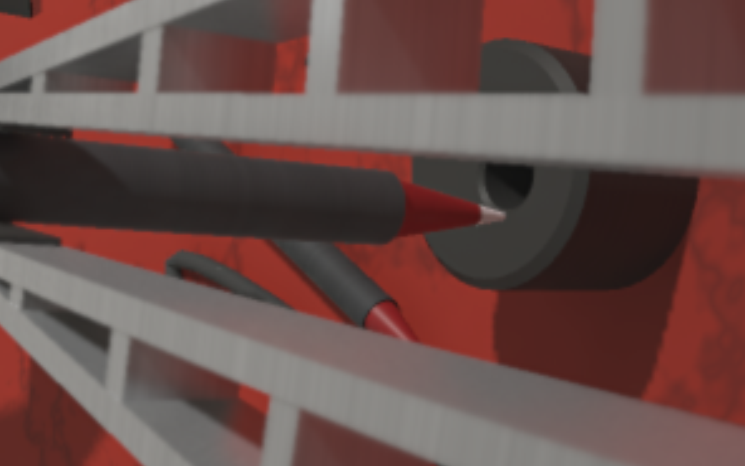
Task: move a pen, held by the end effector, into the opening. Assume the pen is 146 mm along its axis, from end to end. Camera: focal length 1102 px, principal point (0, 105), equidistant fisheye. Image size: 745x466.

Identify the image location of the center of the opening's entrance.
(505, 174)
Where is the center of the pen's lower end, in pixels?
(503, 216)
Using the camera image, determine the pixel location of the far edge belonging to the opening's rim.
(481, 173)
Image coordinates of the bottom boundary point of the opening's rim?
(501, 209)
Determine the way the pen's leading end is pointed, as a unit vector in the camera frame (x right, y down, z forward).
[0.94, 0.10, 0.32]
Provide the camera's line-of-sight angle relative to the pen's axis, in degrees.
45
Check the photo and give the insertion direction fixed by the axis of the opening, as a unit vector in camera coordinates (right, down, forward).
[0.93, 0.10, 0.35]
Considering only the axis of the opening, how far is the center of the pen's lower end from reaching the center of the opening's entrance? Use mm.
16.7 mm
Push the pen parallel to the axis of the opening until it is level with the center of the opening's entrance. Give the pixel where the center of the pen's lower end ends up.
(571, 220)
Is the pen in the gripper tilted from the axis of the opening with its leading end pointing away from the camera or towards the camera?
towards
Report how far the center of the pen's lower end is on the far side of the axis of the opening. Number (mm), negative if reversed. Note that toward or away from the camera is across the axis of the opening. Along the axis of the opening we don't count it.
-15.9
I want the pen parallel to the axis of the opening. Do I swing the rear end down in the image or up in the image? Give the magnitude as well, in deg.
0 degrees
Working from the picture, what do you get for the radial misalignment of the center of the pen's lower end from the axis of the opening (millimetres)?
17.2
